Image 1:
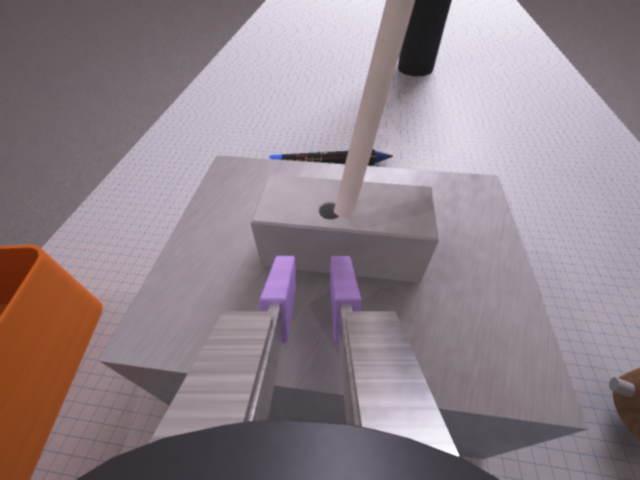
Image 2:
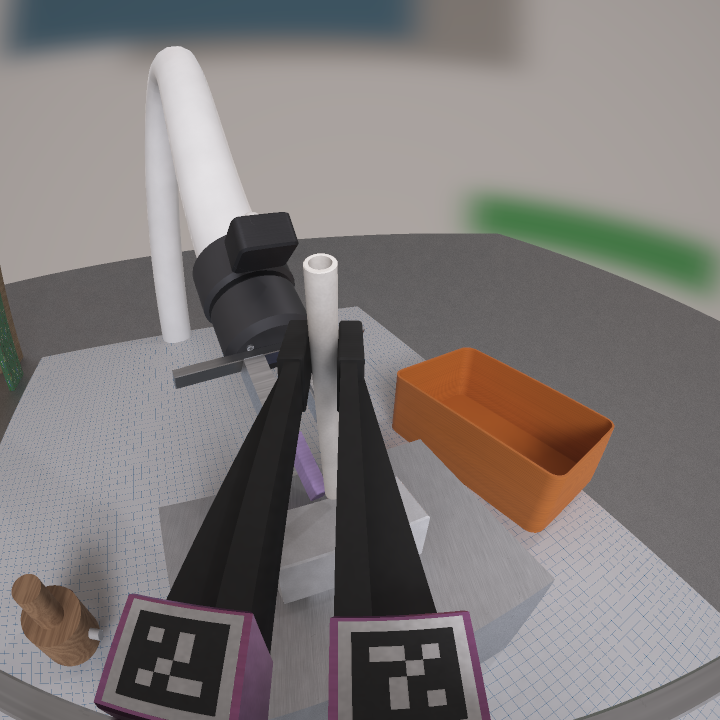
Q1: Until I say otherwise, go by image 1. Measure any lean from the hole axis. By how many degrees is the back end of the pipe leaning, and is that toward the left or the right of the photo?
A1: 11°, toward the right.

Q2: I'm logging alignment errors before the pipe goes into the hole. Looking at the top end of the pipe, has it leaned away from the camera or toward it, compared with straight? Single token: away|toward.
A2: away

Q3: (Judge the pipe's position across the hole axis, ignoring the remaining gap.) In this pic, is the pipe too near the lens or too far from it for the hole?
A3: Too near

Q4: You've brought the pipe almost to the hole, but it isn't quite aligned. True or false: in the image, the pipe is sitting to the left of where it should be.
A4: False

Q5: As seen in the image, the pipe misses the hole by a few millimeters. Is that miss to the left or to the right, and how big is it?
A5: To the right, 5.9 mm
